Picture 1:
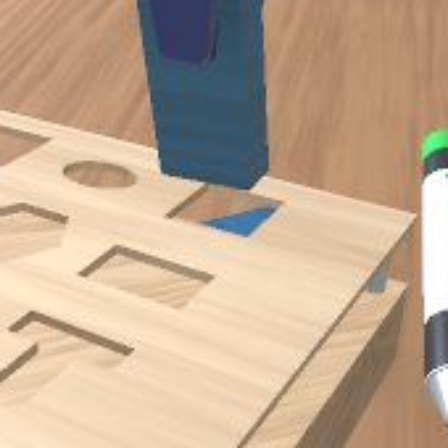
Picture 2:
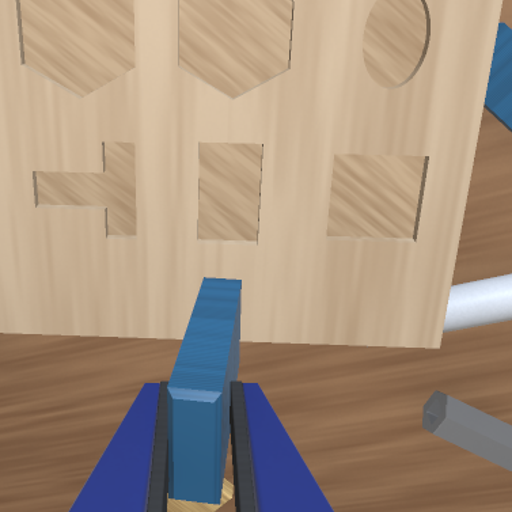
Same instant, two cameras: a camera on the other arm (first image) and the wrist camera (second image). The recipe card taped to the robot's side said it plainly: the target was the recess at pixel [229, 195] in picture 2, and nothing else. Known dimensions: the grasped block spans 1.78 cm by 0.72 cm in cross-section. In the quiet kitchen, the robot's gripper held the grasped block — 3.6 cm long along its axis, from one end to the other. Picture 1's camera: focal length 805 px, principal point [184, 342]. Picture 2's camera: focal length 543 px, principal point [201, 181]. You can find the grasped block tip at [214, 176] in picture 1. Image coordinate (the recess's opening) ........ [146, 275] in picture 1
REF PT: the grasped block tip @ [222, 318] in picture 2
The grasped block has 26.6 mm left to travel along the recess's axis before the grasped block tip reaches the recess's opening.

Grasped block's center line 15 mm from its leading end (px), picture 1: [207, 95]
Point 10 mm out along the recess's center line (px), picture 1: [144, 232]
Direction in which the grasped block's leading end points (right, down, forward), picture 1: [0.11, 0.75, 0.65]
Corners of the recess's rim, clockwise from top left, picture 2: [199, 142], [263, 143], [257, 245], [197, 243]
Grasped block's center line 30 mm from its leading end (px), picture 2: [199, 421]
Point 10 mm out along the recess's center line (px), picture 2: [229, 210]
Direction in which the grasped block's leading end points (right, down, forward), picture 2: [0.14, -0.25, 0.96]
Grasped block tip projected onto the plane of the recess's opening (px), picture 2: [222, 258]
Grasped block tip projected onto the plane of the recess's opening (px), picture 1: [211, 300]
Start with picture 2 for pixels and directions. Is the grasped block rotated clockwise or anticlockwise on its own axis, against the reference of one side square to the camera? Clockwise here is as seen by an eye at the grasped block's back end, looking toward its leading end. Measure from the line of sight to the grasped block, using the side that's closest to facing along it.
Anticlockwise
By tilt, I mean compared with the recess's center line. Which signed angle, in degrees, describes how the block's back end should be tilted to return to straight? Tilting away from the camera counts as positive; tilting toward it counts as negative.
+3.6°
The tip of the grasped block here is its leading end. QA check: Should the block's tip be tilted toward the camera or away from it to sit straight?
The tip should be tilted 3.6° toward the camera.
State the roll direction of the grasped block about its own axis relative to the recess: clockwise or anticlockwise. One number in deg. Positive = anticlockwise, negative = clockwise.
+1.0
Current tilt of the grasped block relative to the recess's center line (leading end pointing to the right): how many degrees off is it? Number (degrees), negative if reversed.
+6.2
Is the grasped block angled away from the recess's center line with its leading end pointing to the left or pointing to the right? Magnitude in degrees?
Right, 6.2 degrees
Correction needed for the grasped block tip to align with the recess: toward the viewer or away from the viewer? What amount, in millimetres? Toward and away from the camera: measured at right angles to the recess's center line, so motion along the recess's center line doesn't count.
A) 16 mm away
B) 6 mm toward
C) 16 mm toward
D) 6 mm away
C
